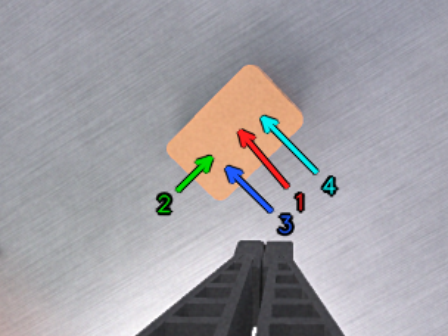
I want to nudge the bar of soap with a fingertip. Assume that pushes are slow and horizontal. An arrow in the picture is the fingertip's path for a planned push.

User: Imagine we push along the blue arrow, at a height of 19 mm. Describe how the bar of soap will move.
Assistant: It slides, and turns clockwise by about 25° (seen from above).
